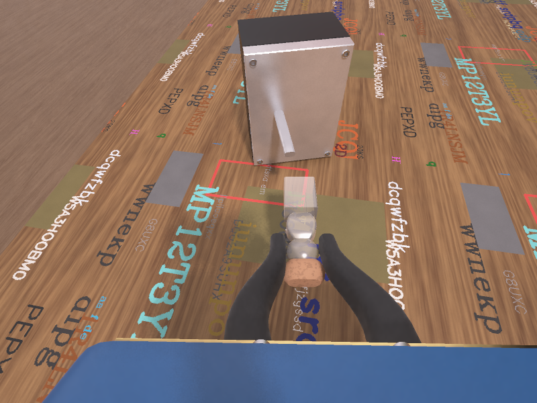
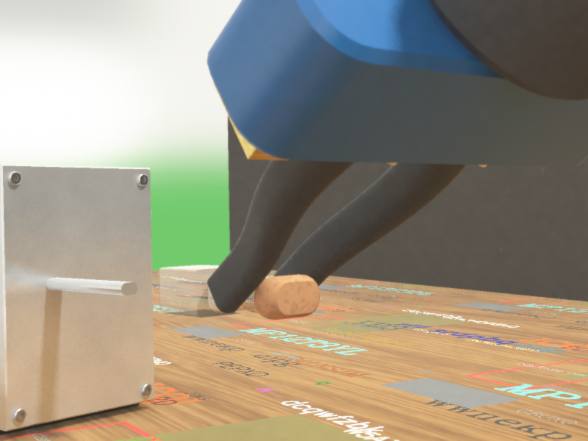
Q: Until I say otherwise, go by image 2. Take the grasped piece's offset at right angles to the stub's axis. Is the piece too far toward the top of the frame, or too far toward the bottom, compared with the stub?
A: Too far toward the top
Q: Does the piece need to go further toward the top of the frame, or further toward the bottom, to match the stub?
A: Further toward the bottom
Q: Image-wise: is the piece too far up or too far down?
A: Too far up
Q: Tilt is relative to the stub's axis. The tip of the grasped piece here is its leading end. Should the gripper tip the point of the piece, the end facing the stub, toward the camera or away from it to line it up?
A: Toward the camera
